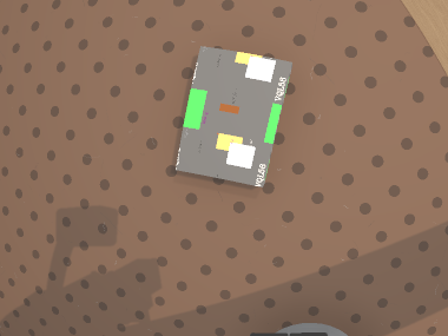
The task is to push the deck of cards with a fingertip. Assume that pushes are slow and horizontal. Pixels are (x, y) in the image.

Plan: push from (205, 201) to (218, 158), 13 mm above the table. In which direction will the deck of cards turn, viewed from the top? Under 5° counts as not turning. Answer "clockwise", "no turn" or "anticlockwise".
no turn
